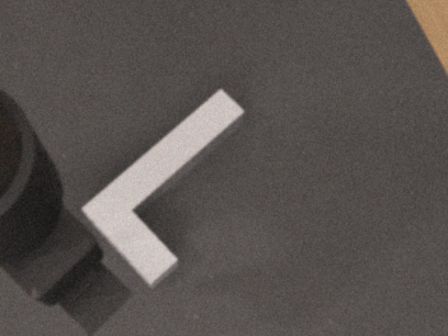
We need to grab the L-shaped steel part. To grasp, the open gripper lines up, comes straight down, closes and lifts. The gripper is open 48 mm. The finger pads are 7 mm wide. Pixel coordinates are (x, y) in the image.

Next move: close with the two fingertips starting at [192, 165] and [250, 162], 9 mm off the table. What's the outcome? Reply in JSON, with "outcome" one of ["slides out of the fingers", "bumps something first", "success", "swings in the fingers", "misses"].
{"outcome": "bumps something first"}
